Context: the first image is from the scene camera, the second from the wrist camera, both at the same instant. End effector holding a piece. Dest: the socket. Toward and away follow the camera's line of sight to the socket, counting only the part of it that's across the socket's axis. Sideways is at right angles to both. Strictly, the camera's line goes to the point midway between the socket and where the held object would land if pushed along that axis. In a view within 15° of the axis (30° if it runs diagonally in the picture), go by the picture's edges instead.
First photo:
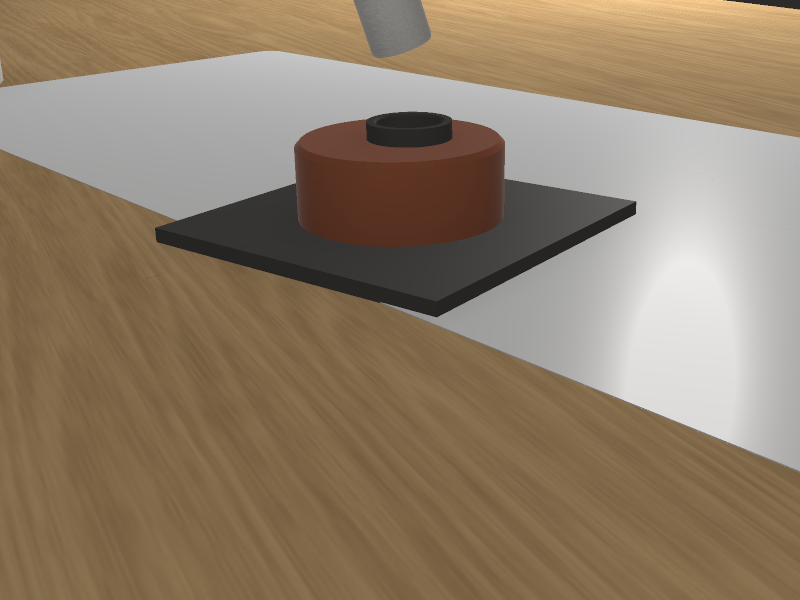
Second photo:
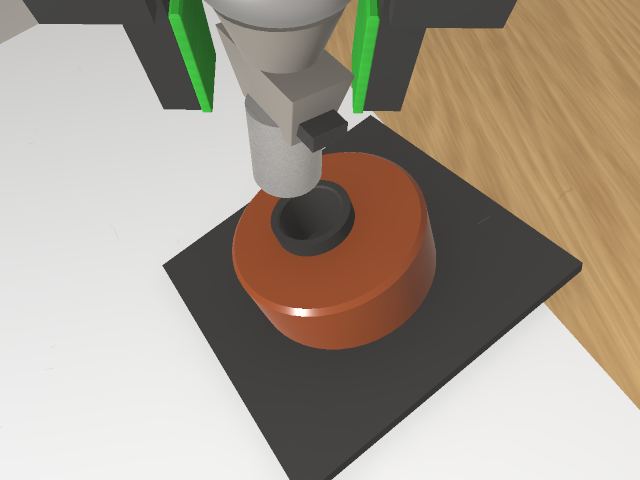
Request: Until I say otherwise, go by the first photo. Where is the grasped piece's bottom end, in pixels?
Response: (402, 46)
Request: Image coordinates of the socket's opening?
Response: (409, 120)
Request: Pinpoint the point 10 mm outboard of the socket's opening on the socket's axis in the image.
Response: (408, 86)
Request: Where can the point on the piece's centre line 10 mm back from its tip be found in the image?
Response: (391, 12)
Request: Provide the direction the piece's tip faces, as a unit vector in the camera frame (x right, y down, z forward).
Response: [0.31, 0.85, 0.43]
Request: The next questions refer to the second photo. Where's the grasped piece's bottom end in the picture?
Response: (287, 173)
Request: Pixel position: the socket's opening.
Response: (309, 211)
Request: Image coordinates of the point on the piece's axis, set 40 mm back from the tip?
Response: (281, 38)
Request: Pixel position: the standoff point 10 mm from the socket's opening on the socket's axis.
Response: (299, 190)
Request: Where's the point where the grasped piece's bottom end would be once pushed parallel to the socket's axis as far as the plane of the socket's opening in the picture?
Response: (311, 220)
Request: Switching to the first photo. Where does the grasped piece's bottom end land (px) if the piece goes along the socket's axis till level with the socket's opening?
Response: (403, 118)
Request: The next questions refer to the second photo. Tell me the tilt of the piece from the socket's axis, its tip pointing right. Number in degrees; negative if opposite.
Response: -16.7
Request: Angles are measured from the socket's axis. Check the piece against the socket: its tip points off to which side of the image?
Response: Left
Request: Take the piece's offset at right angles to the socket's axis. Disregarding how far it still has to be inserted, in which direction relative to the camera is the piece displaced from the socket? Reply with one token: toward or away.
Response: toward
